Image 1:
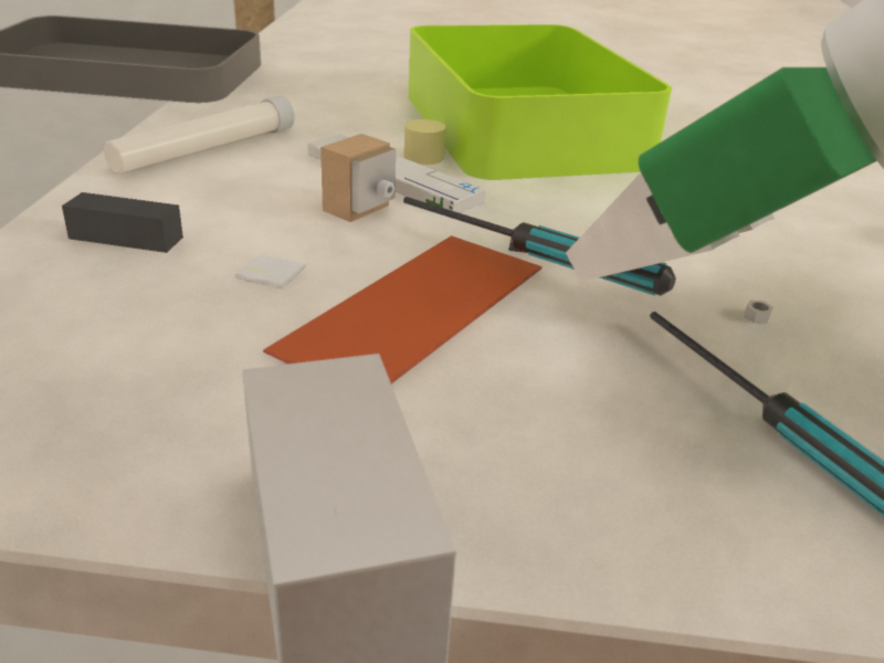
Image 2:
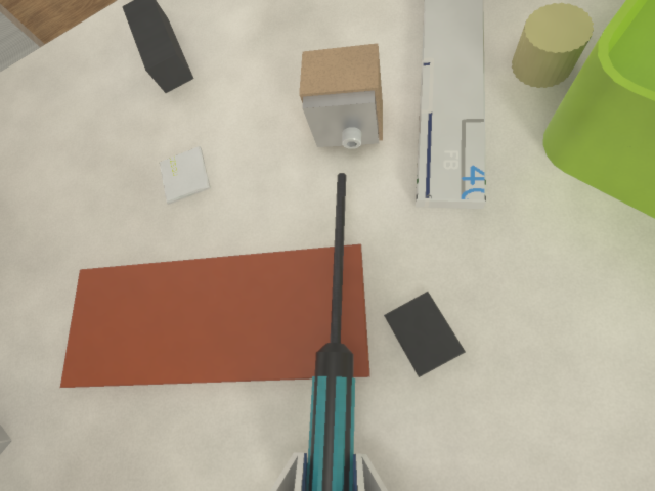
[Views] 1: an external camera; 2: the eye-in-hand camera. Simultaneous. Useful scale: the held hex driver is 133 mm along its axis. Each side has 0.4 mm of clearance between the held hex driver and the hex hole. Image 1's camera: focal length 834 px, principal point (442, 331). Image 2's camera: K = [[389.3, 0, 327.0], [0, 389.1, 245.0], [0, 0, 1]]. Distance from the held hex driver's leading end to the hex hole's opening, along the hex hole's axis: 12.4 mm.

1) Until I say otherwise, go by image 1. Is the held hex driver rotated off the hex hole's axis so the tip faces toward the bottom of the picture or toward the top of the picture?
down

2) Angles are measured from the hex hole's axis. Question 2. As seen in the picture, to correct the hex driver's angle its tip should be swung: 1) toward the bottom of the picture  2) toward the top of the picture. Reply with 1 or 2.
2

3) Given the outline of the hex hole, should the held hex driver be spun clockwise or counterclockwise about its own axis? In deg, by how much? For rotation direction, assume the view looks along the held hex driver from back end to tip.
Hard to tell from this view: probably between 4° clockwise and 32° counterclockwise. A closer look or another angle would help.

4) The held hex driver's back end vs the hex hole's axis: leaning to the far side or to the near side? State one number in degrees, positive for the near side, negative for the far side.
1

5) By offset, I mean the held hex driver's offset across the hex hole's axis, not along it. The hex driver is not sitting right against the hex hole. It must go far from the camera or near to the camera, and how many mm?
Far from the camera, by 2.9 mm.

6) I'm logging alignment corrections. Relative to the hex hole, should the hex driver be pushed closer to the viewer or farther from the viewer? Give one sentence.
It should be pushed farther from the viewer.
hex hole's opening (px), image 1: (389, 190)
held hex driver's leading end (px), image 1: (405, 199)
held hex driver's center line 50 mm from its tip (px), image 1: (493, 227)
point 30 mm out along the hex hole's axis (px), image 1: (439, 208)
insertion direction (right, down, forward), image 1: [-0.78, -0.37, 0.51]
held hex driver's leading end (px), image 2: (341, 174)
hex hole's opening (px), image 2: (351, 144)
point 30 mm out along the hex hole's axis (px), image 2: (349, 218)
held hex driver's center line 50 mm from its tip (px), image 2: (336, 309)
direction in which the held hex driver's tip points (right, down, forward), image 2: [0.05, -0.94, 0.35]
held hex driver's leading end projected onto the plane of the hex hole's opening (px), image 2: (342, 145)
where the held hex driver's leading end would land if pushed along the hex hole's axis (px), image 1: (385, 192)
